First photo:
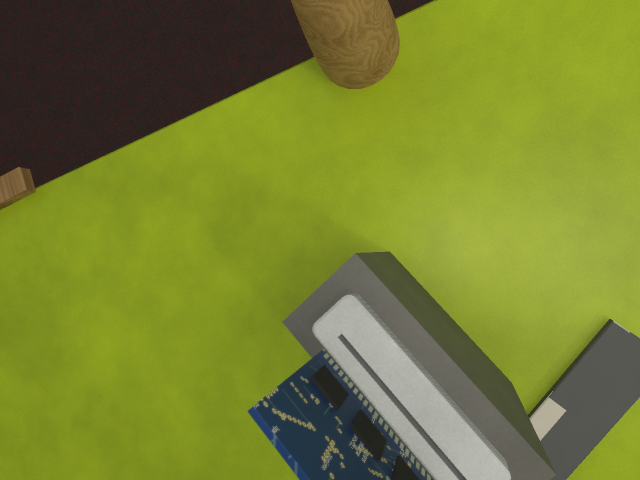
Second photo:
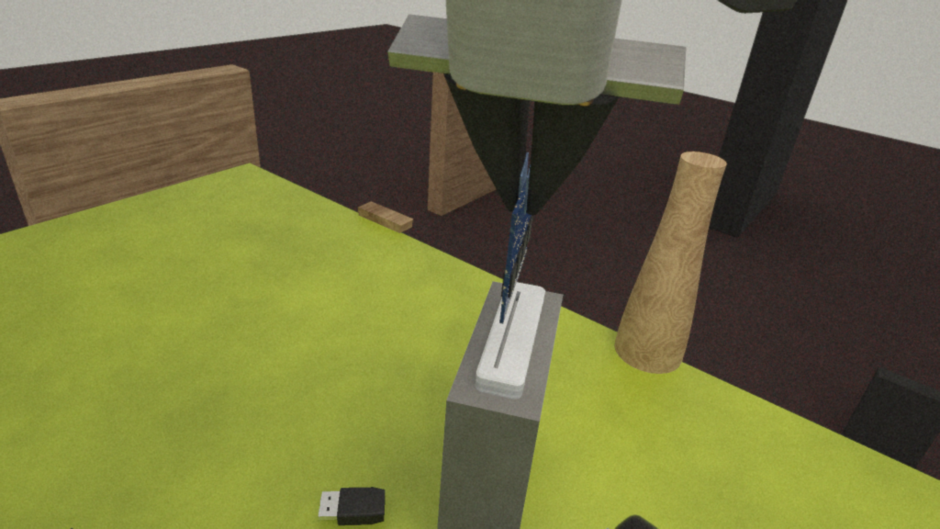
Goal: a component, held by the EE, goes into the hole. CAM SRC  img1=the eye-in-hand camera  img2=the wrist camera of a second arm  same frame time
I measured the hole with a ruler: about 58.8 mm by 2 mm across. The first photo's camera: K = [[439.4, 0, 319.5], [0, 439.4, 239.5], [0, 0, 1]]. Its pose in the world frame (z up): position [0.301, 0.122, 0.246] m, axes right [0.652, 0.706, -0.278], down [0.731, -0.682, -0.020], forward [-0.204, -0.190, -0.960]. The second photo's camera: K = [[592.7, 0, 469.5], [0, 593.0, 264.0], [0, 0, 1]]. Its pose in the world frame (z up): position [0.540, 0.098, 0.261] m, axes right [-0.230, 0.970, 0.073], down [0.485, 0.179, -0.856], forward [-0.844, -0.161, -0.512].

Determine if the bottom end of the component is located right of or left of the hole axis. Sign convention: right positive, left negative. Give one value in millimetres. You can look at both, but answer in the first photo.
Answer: 0.0
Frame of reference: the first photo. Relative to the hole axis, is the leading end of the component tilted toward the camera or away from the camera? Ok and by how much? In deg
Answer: toward, 0.2°
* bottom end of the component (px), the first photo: (393, 435)
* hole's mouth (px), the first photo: (401, 407)
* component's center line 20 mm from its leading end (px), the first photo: (382, 472)
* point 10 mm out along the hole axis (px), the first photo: (397, 419)
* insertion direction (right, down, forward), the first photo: [0.28, 0.02, 0.96]
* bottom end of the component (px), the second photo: (513, 284)
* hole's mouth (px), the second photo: (508, 326)
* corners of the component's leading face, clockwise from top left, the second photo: (522, 252), (525, 253), (503, 323), (499, 322)
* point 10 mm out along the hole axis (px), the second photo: (510, 307)
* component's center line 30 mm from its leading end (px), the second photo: (522, 221)
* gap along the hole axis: 21.9 mm
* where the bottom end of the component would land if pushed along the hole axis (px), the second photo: (508, 326)
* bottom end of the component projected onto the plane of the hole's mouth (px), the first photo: (401, 407)
